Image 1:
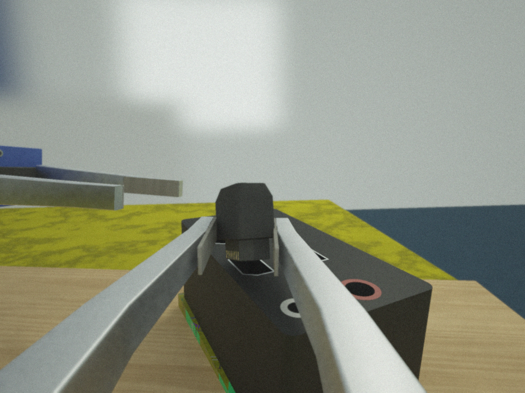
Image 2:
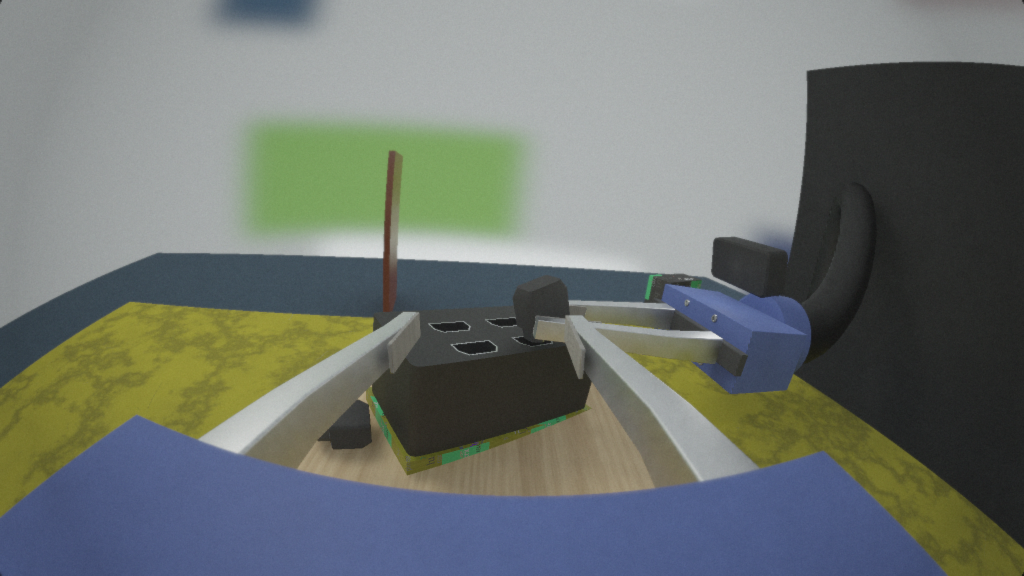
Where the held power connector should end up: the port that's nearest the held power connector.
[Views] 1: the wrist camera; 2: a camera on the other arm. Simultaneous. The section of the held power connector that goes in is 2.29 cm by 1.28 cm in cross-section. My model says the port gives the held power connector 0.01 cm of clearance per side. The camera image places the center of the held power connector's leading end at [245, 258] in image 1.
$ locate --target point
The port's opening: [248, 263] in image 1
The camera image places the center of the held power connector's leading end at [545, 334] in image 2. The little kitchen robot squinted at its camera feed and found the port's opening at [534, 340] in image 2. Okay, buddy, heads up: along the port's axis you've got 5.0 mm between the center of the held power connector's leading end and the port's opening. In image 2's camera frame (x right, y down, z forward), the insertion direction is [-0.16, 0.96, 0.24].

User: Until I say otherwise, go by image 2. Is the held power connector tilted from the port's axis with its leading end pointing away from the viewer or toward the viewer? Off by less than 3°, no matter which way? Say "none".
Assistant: away
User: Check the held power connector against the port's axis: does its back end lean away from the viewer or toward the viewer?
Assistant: toward
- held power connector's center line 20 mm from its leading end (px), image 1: [243, 214]
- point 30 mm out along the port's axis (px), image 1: [249, 202]
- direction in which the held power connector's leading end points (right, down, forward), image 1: [0.06, 0.99, -0.10]
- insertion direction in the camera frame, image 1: [-0.02, 0.97, 0.22]
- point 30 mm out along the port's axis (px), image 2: [543, 292]
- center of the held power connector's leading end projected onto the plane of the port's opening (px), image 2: [543, 341]
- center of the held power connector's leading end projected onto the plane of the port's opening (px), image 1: [245, 269]
